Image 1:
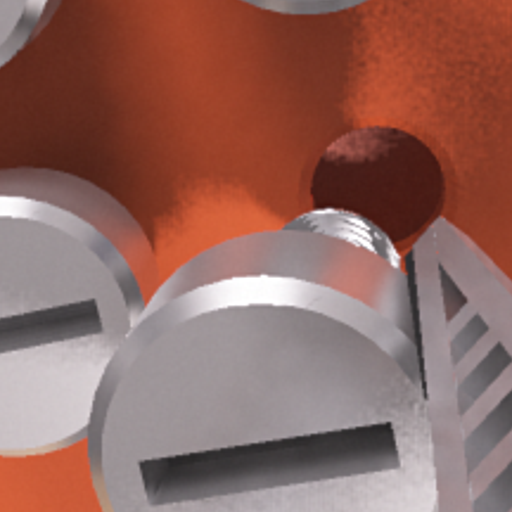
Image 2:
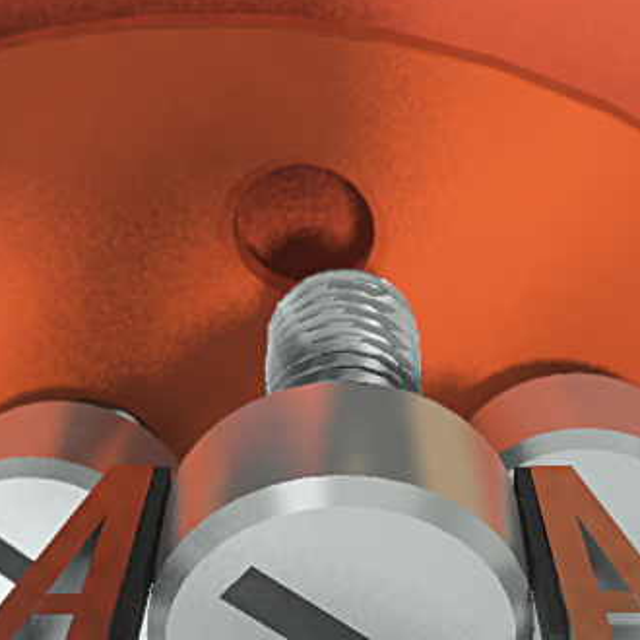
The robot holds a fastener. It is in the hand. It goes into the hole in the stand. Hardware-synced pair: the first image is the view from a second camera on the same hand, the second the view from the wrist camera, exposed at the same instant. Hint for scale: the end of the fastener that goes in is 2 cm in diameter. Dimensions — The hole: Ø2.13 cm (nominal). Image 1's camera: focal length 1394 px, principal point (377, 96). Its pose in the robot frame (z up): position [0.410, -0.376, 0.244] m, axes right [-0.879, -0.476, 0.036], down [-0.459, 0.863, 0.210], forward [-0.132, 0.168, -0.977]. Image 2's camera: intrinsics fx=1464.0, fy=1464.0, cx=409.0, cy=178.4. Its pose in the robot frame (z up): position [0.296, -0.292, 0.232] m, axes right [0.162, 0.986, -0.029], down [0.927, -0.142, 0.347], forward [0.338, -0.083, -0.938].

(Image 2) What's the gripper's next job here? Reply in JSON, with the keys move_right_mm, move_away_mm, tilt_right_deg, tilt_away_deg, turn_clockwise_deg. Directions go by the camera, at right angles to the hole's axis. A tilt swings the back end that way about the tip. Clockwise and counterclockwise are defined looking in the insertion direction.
{"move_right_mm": -8.4, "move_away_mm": -1.5, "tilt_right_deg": -5, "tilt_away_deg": -5, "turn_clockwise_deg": 0}
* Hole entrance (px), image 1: (378, 195)
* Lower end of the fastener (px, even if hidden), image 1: (332, 273)
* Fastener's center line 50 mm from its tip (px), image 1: (280, 429)
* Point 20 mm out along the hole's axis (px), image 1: (383, 234)
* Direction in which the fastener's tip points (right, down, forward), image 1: [0.08, -0.20, 0.98]
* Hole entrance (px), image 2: (302, 236)
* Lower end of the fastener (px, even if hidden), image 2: (344, 330)
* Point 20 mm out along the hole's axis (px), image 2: (287, 293)
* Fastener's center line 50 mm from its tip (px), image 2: (342, 589)
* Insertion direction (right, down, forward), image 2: [0.03, -0.35, 0.94]
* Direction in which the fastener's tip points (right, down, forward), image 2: [-0.04, -0.43, 0.90]
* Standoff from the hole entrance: 24.6 mm
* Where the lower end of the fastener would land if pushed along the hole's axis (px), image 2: (355, 257)
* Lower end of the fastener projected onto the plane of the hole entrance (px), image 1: (331, 221)
